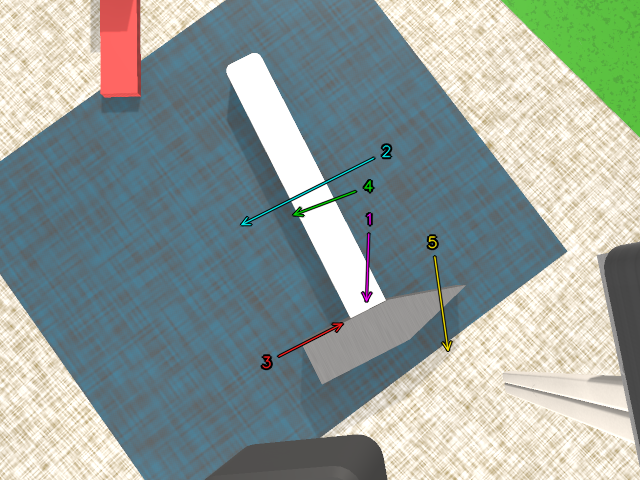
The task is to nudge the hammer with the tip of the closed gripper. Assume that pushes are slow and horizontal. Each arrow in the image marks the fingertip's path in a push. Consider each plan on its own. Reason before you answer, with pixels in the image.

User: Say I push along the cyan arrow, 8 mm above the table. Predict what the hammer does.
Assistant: Center of mass: [365, 315]
Path: [373, 158] to [241, 224]
Looking along the push, its line passes 96 mm right of the center of mass.
Pushing on the right turns it counterclockwise.
Answer: It slides, and turns counterclockwise by about 35° (seen from above).

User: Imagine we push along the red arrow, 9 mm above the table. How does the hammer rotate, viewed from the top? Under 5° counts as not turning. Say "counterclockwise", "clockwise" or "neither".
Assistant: Center of mass: [365, 315]
Path: [278, 356] to [341, 324]
Looking along the push, its line passes 2 mm left of the center of mass.
That leaves almost no lever to turn it.
Answer: neither
